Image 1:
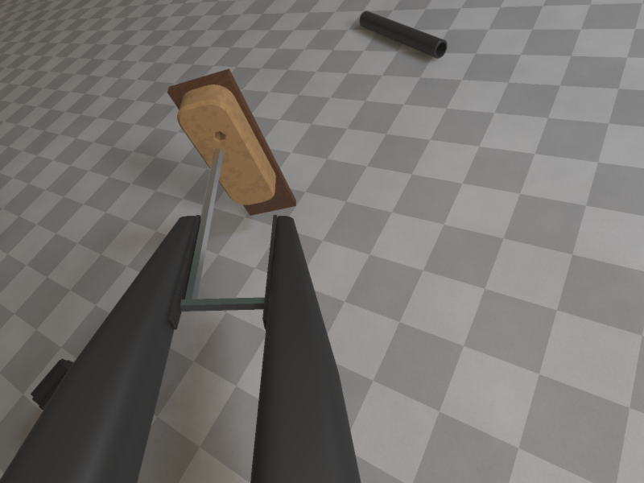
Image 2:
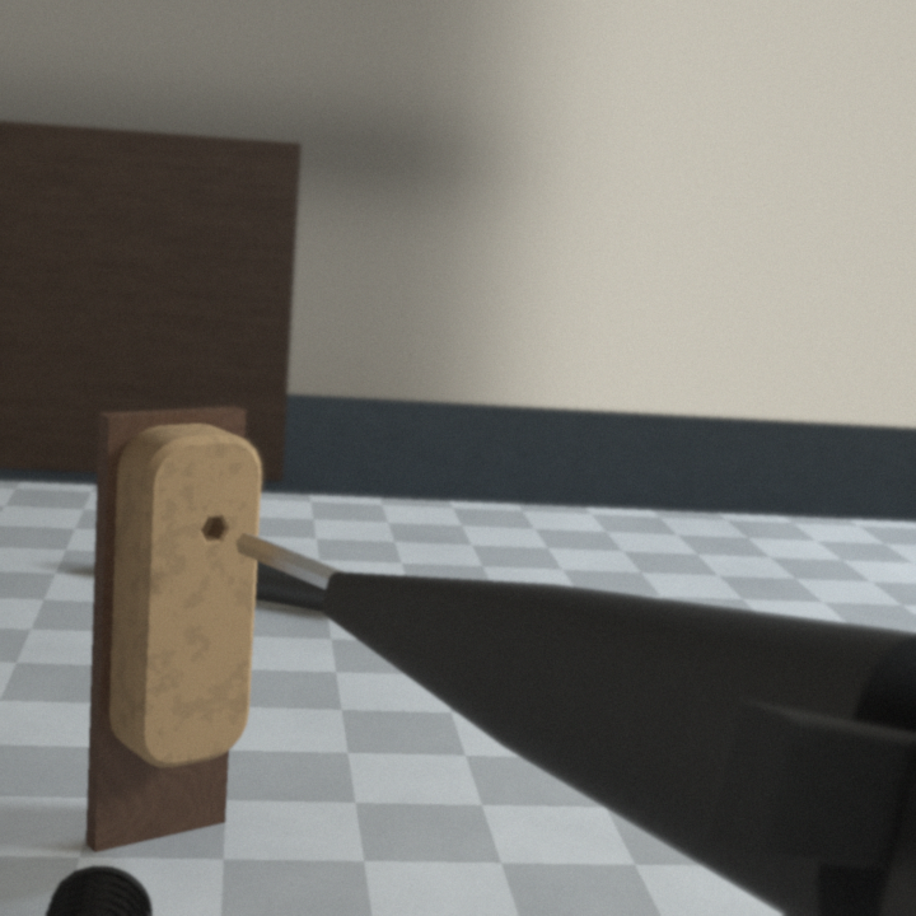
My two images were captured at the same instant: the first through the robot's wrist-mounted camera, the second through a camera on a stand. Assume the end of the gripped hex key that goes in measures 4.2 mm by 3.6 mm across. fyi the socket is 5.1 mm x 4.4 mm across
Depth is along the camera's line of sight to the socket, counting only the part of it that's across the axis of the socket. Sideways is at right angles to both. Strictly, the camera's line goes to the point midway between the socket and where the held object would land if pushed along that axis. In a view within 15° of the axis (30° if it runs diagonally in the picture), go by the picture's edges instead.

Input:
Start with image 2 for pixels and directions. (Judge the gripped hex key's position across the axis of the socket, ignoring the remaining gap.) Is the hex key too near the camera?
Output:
No
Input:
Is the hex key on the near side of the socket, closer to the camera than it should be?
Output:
No
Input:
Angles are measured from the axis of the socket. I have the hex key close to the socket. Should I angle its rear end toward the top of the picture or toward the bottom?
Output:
Bottom
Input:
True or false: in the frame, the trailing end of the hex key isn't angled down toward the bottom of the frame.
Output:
True
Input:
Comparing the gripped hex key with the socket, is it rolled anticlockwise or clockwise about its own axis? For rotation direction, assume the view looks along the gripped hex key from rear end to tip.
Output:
Clockwise
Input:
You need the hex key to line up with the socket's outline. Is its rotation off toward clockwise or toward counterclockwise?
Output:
It's off toward clockwise.
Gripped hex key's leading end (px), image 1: [218, 151]
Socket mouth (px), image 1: [219, 136]
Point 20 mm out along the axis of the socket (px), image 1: [212, 169]
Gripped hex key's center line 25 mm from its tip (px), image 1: [210, 194]
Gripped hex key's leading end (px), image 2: [244, 543]
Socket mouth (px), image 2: [214, 529]
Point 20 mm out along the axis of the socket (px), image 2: [271, 557]
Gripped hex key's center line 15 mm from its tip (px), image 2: [291, 562]
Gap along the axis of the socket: 9.4 mm
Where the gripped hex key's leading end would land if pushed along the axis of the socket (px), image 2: [218, 530]
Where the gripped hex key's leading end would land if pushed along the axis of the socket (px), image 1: [221, 136]
